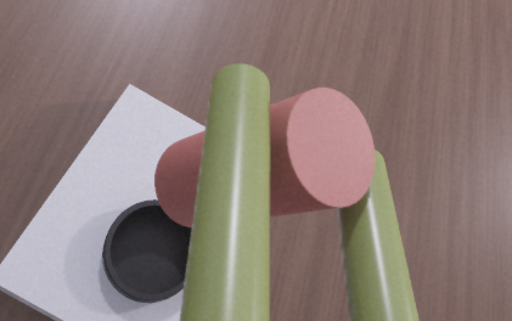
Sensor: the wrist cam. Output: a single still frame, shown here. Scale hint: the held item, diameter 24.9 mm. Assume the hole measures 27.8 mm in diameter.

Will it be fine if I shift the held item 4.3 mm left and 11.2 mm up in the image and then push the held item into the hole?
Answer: Not yet. That move goes the wrong way. Swing the held item's tail end 19° left and 7° up in the image, pivoting on its tip. Shift the held item 4.3 mm left and 11.2 mm down in the image. Then push it straight in.
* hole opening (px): [154, 247]
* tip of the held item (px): [194, 181]
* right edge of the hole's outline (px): [196, 250]
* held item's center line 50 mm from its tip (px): [311, 151]
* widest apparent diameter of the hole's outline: 90 px
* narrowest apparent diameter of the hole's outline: 85 px
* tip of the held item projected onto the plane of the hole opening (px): [170, 214]
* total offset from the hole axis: 12.0 mm
